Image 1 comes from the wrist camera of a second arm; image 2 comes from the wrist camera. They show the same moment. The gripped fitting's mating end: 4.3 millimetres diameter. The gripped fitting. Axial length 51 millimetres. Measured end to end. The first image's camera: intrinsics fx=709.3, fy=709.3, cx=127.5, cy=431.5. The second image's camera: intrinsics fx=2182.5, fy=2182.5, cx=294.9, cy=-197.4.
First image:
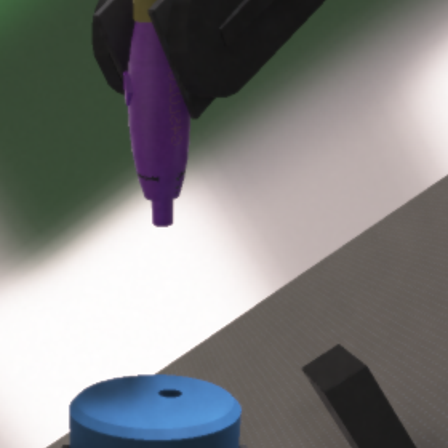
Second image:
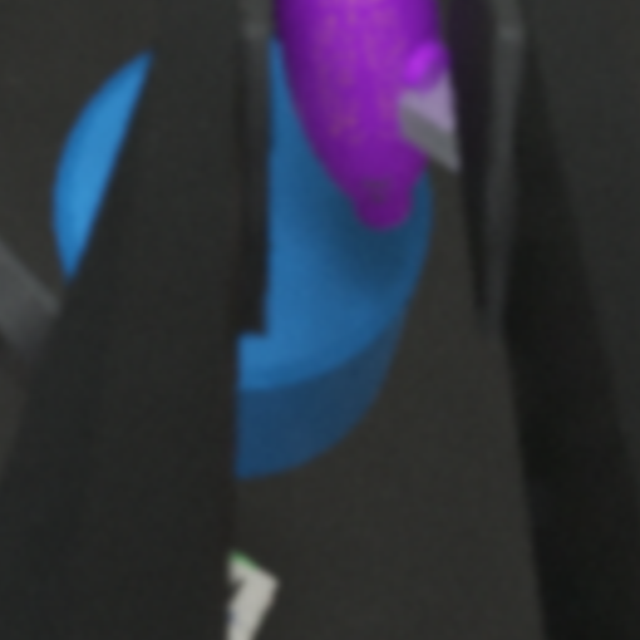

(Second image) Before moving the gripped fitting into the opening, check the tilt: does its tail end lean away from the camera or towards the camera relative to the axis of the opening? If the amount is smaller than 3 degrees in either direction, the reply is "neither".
away

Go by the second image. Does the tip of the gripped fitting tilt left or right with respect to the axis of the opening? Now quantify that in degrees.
right, 11 degrees

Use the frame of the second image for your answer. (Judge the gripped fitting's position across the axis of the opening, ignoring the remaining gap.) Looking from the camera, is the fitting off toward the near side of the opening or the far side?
Near side

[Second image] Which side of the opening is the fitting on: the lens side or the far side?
the lens side
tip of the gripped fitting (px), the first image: (163, 223)
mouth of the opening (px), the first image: (170, 393)
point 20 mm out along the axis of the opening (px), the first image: (172, 294)
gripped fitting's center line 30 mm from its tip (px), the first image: (157, 57)
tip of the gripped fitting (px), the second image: (382, 205)
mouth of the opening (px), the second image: (244, 244)
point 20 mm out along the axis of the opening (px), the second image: (252, 168)
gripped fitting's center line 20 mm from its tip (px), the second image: (360, 46)
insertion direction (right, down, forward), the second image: [-0.05, 0.49, 0.87]
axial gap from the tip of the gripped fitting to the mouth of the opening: 31.9 mm
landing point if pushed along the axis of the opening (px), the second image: (352, 324)
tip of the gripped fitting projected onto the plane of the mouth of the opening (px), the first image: (160, 375)

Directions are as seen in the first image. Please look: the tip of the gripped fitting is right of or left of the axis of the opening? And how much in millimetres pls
left, 2.2 mm

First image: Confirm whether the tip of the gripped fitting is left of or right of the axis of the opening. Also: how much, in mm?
left, 2.2 mm

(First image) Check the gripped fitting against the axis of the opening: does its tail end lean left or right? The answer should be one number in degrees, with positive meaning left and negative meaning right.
+3

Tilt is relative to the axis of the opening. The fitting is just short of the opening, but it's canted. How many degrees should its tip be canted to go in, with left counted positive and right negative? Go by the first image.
+3°
